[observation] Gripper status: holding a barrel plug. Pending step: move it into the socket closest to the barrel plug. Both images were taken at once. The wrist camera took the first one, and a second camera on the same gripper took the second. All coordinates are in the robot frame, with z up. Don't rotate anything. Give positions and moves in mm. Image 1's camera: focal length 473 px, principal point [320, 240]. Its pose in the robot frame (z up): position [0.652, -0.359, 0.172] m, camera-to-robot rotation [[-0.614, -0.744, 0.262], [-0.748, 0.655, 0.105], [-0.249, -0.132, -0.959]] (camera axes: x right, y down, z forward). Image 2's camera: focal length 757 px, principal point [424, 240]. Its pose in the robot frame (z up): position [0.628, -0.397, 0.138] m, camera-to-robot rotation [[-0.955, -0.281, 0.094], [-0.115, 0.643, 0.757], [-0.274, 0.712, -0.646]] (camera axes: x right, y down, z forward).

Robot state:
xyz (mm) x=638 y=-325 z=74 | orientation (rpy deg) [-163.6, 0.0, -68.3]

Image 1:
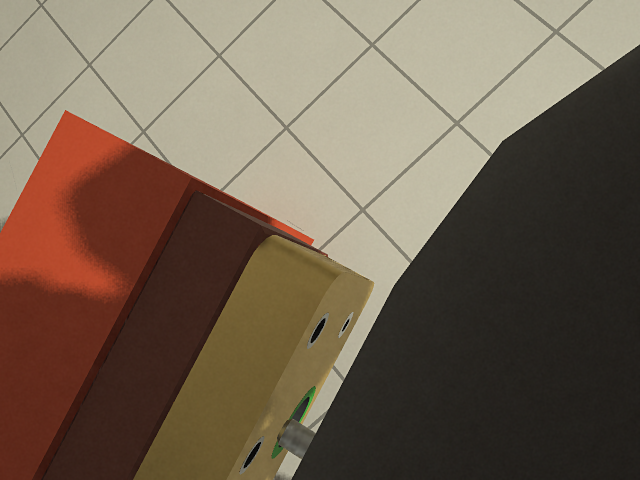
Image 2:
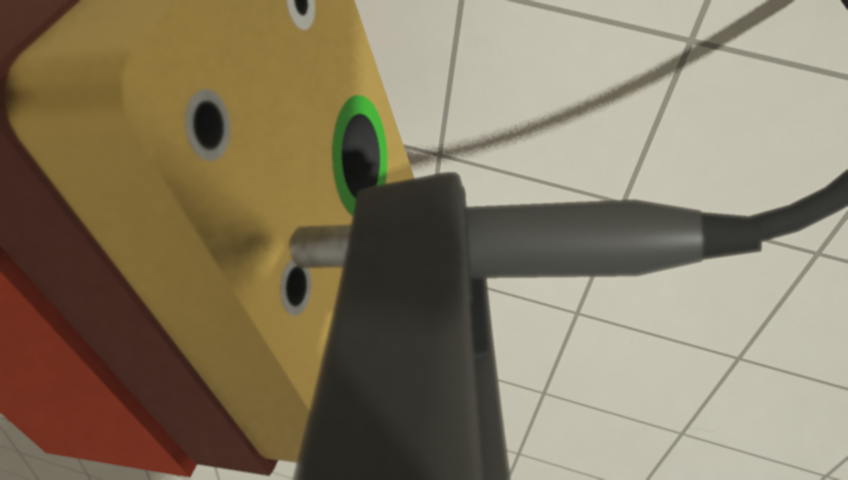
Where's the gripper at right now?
x=638 y=-325 z=74
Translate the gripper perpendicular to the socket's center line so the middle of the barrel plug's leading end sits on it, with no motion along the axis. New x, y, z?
x=635 y=-318 z=74
